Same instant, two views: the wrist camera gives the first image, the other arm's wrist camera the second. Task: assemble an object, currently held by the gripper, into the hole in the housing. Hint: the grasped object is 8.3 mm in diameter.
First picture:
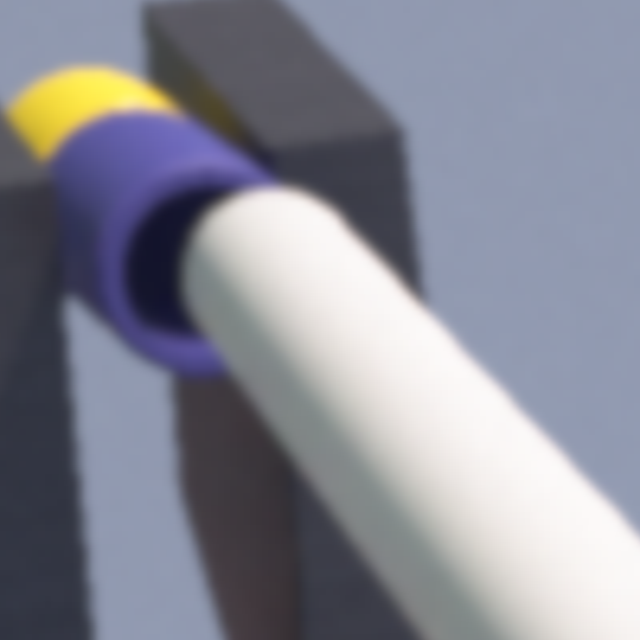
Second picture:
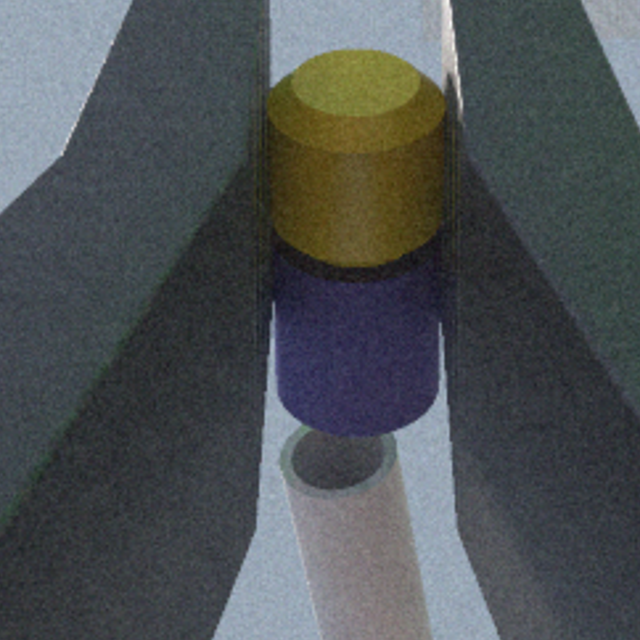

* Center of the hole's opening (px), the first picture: (206, 270)
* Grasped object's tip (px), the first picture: (272, 278)
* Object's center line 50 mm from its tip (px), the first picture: (461, 507)
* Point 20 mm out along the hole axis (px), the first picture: (327, 368)
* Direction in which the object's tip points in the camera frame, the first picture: [-0.30, -0.33, 0.90]
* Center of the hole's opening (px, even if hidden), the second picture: (357, 386)
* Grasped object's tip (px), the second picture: (338, 454)
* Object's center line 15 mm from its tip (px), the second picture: (368, 596)
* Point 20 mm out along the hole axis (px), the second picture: (359, 599)
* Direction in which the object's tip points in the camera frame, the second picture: [-0.14, -0.78, -0.60]
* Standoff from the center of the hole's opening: 6.9 mm
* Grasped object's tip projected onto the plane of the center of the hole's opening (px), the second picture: (337, 377)
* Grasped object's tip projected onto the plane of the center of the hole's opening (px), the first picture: (231, 246)
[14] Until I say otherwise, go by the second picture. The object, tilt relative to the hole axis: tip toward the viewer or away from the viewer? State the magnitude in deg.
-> Toward, 3.9°
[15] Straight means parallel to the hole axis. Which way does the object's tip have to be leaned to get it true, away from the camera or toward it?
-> Away
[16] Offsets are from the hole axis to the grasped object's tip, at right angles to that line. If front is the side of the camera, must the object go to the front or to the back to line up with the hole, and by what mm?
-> To the front, 1.0 mm.
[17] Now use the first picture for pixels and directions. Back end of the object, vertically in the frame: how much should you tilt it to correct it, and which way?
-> 3.6°, down
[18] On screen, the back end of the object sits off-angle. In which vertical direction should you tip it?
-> Down
